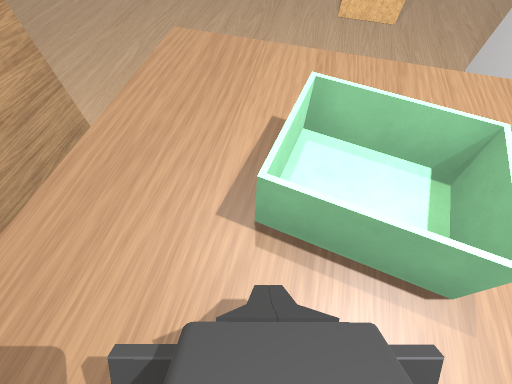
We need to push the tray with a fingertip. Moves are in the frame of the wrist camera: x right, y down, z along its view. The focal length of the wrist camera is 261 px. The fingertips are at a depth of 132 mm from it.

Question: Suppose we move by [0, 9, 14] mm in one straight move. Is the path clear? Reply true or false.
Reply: true

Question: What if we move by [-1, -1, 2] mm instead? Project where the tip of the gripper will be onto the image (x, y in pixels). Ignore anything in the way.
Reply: [265, 287]

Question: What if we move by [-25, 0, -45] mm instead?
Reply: [199, 342]

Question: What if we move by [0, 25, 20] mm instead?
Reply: [266, 321]

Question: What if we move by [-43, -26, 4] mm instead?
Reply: [185, 239]
